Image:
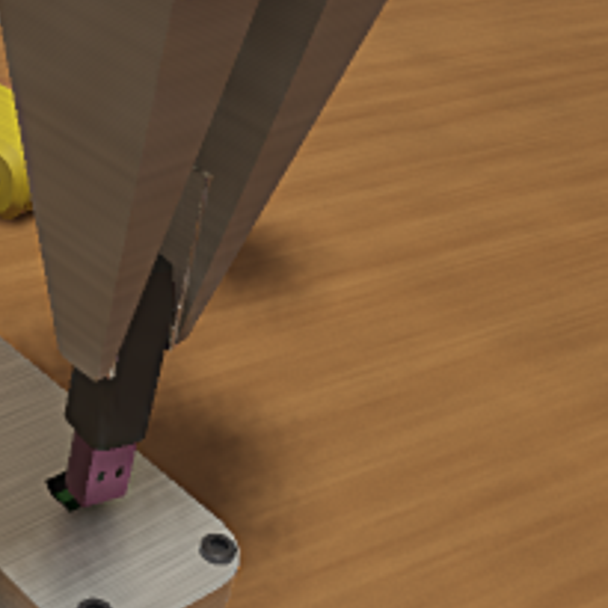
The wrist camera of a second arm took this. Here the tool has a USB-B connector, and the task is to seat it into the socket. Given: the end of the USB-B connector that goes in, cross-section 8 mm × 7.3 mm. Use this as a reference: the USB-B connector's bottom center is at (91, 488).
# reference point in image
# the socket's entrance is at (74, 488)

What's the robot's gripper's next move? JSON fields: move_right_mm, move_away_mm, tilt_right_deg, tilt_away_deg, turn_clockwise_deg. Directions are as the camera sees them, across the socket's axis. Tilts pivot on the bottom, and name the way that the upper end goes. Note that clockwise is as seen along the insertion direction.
{"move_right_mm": -2.6, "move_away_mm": 2.4, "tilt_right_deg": -1, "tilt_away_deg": -4, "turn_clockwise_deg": -9}
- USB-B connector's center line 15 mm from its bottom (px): (107, 412)
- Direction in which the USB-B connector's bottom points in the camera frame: [-0.11, 0.81, 0.58]
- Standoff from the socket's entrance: 2.6 mm
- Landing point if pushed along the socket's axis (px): (89, 501)
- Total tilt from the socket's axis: 4°
